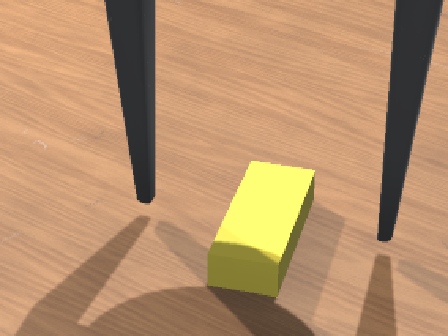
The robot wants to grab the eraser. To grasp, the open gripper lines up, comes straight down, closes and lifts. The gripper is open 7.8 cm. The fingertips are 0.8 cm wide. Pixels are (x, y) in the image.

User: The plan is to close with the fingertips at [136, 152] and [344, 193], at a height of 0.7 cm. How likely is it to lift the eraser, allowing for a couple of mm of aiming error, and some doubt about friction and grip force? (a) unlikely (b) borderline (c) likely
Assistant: b
